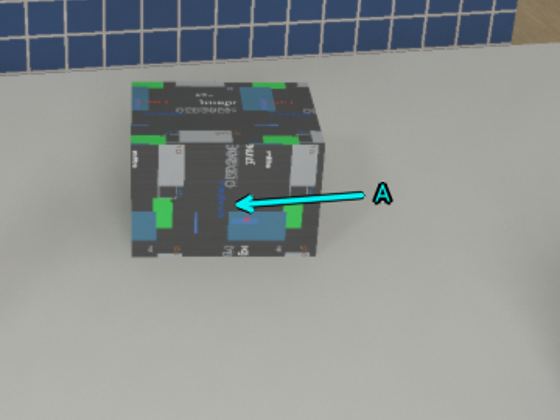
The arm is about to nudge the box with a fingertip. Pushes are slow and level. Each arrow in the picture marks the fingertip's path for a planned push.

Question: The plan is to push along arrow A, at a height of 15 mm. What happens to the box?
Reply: It slides, and turns clockwise by about 10° (seen from above).
